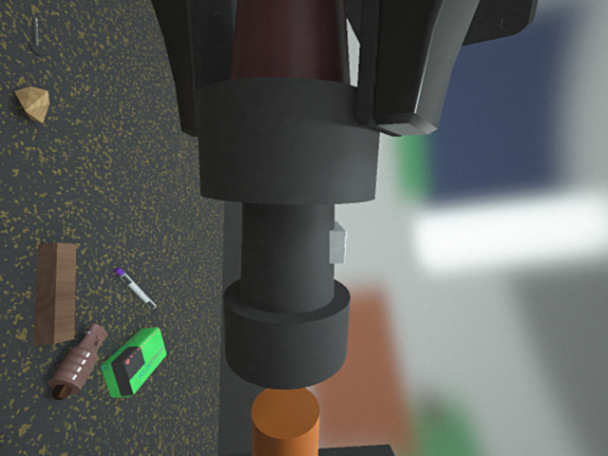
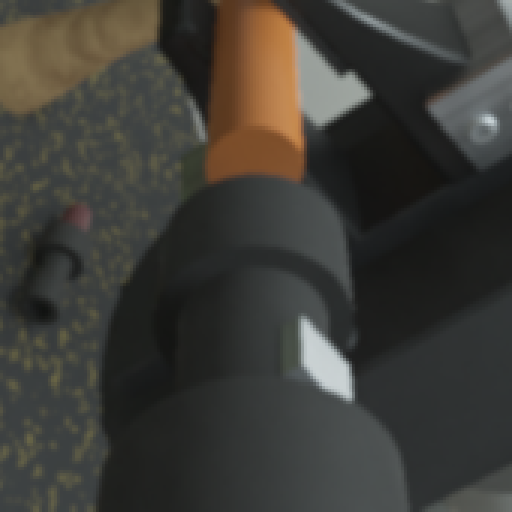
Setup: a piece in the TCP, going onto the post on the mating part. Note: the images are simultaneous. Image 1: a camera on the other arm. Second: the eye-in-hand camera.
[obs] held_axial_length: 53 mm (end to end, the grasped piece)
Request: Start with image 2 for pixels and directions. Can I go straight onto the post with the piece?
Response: Yes. It's lined up and straight, so slide it straight on.
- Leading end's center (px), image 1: (286, 346)
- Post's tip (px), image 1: (285, 408)
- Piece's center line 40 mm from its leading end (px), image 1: (291, 76)
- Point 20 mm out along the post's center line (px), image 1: (287, 297)
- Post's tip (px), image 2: (254, 167)
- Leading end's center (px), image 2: (254, 245)
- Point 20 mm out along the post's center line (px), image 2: (254, 315)
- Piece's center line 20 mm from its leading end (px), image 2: (252, 433)
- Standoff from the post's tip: 11.5 mm
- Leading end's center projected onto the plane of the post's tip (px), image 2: (254, 167)
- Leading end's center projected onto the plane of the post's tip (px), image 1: (285, 408)
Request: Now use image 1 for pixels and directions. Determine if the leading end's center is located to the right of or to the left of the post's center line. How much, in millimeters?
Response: 0.0 mm
